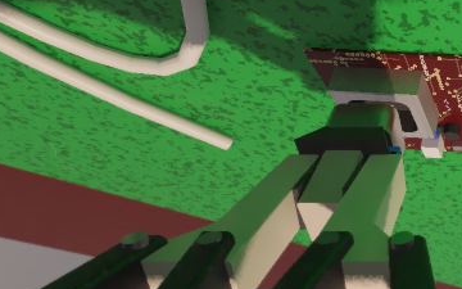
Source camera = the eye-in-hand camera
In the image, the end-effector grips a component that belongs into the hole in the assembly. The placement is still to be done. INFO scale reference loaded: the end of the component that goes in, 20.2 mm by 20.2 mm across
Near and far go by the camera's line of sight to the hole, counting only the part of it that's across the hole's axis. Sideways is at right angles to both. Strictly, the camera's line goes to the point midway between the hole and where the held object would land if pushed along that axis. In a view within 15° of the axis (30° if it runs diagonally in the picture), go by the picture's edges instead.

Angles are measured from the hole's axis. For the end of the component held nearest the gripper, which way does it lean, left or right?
left

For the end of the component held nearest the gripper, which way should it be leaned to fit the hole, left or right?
right

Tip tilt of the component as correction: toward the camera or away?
As correction, the tip should be tilted 21° toward the camera.

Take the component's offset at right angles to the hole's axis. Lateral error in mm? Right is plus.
-3 mm

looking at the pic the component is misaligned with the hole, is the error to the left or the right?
to the left

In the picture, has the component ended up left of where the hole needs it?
Yes

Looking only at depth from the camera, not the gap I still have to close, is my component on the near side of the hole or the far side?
It's on the near side.

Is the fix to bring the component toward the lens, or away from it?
Away from the lens, 10 mm.

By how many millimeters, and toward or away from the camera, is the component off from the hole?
10 mm toward the camera.
